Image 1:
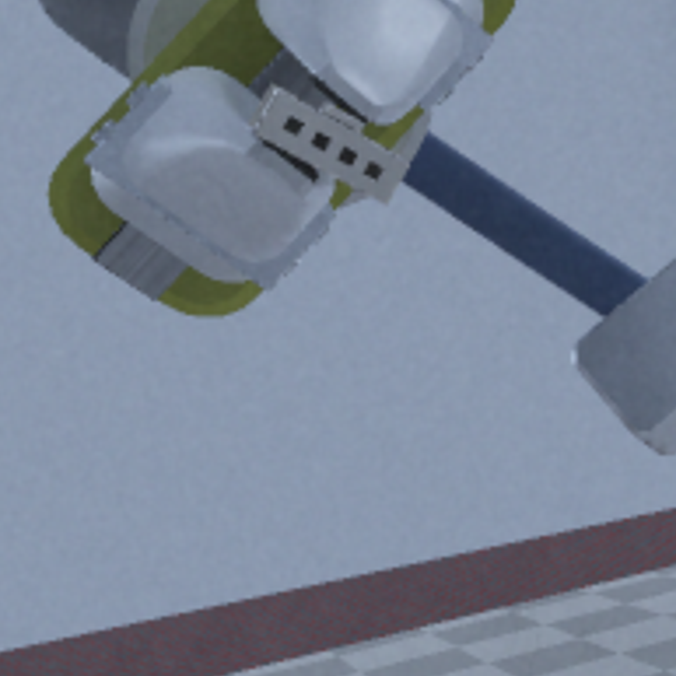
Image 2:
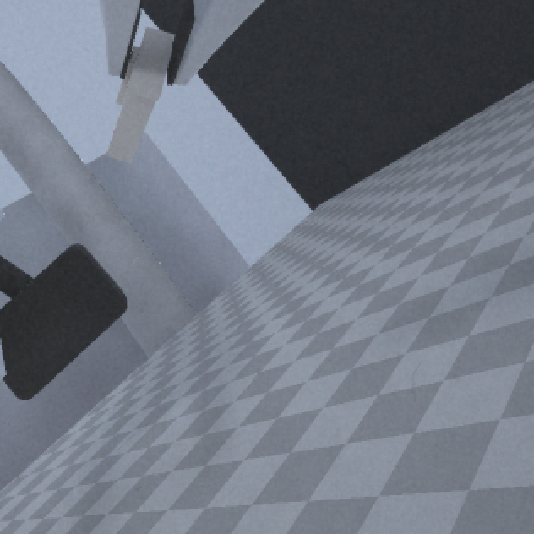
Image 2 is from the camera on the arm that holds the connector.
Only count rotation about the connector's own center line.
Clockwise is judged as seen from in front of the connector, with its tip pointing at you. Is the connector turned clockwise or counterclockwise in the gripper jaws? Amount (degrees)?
counterclockwise, 11 degrees
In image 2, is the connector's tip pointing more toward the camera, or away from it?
away
